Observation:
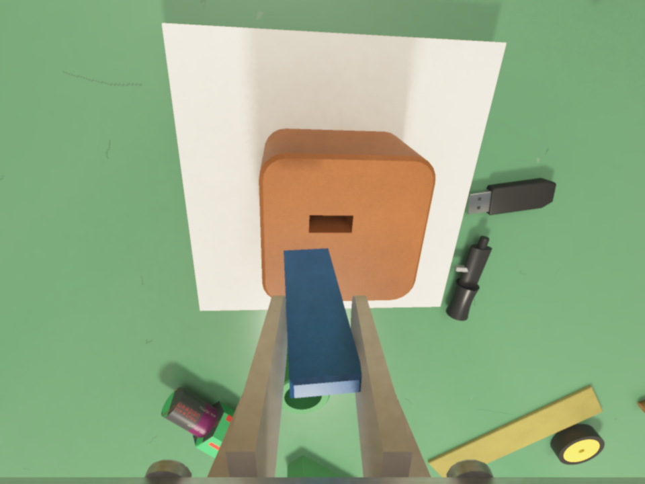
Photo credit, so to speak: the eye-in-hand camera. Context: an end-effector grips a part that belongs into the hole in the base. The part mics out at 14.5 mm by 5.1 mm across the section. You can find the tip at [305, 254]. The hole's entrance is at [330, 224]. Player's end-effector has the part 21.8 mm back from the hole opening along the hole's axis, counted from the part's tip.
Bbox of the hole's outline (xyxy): [308, 215, 353, 233]
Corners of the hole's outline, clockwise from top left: [309, 215], [353, 215], [351, 233], [308, 232]
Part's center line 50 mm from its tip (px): [324, 370]
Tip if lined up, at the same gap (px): [338, 252]
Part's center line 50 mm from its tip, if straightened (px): [319, 374]
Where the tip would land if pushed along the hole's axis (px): [302, 226]
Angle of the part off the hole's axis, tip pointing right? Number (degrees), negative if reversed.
-1
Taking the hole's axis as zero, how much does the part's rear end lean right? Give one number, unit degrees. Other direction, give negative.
1
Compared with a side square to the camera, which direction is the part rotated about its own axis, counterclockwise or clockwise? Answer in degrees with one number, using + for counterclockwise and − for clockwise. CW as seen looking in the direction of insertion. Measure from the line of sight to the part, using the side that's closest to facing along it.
-7
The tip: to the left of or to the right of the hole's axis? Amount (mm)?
Left, 10.7 mm
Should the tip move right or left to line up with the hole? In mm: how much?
Right, 10.7 mm
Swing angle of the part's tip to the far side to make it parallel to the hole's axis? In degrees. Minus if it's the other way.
-1
